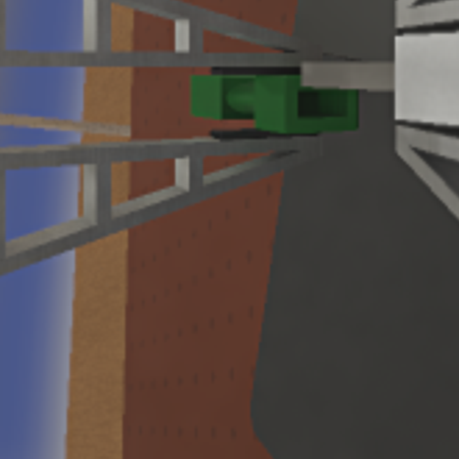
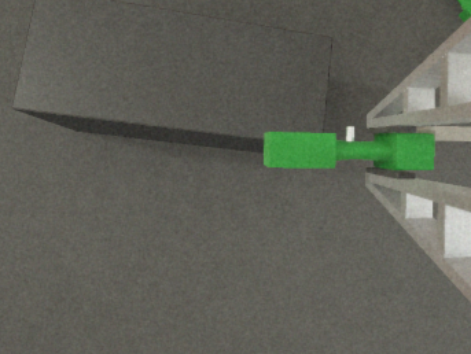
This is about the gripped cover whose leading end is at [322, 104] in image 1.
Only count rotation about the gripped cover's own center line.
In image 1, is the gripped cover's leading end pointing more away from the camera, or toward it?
toward

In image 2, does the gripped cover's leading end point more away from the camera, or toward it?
away
